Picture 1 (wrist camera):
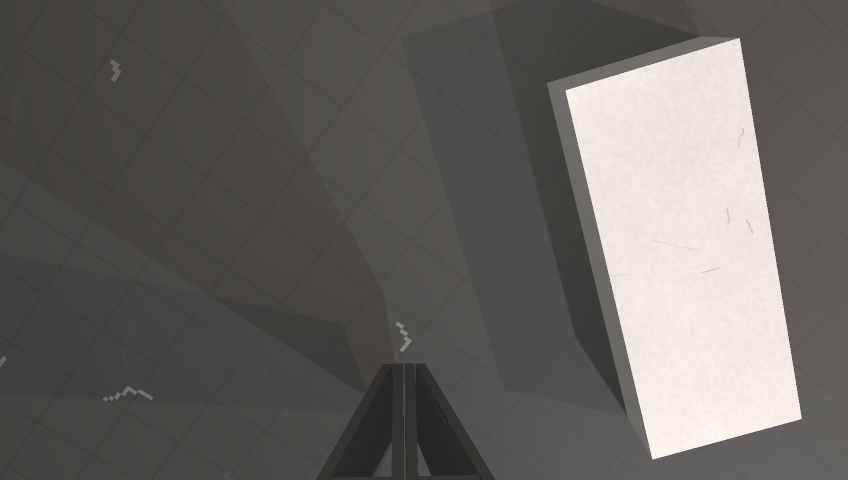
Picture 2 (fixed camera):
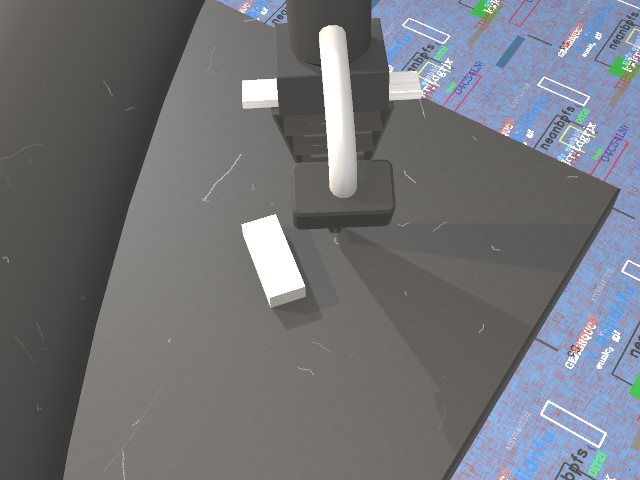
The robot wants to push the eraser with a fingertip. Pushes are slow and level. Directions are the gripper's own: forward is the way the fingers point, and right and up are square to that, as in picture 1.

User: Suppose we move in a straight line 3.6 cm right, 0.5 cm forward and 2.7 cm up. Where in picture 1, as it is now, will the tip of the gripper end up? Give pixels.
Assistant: [646, 229]

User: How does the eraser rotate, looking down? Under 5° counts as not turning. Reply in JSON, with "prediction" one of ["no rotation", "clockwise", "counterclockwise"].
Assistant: {"prediction": "clockwise"}
